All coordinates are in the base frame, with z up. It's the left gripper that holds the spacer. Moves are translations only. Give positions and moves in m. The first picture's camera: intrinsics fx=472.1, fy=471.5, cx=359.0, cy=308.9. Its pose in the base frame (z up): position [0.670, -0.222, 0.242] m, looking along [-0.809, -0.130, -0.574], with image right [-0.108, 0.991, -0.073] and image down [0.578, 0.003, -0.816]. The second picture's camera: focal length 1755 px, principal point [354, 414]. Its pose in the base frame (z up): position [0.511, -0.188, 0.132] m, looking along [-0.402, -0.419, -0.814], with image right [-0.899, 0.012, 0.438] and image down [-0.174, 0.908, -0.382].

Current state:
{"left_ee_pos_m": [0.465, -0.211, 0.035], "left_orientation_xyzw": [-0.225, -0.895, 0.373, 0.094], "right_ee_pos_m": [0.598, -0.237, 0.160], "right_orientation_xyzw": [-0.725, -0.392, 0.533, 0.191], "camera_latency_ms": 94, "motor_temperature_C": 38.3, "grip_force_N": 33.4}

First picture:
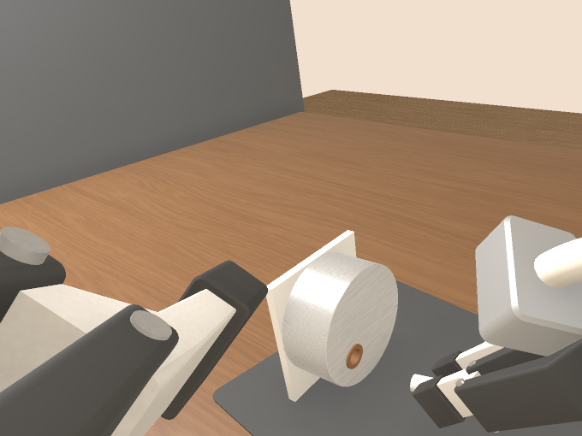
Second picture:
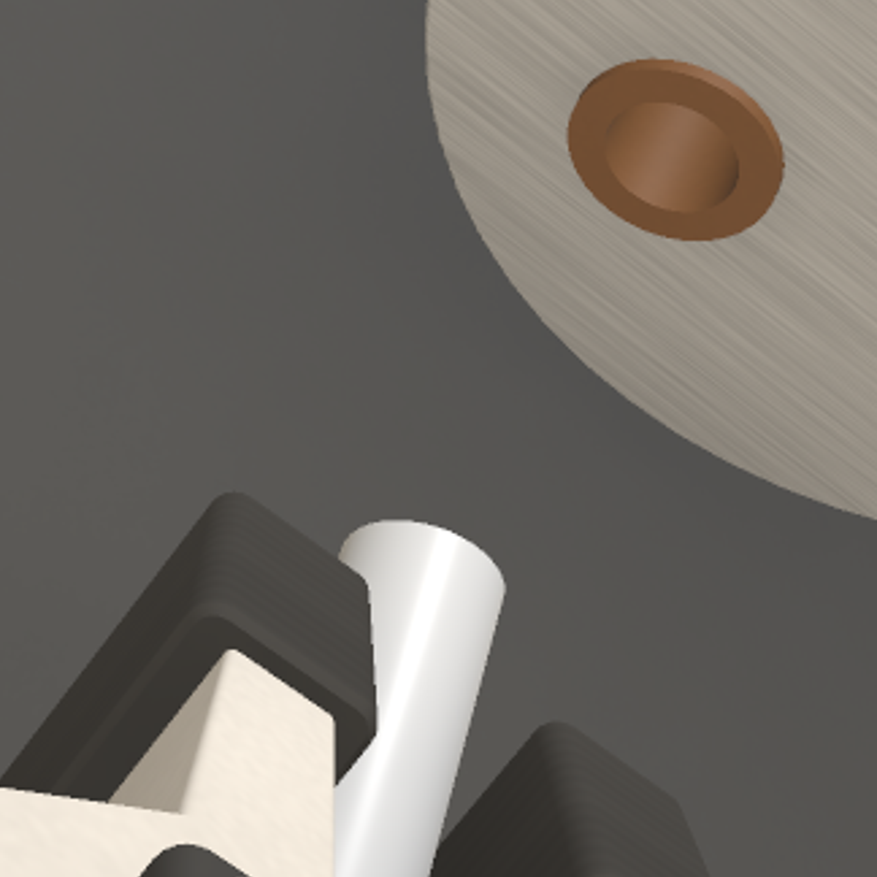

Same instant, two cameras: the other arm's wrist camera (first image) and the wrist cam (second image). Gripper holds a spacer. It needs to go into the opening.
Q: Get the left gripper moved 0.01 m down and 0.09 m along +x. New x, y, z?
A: [0.555, -0.211, 0.025]
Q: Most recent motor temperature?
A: 38.3 C
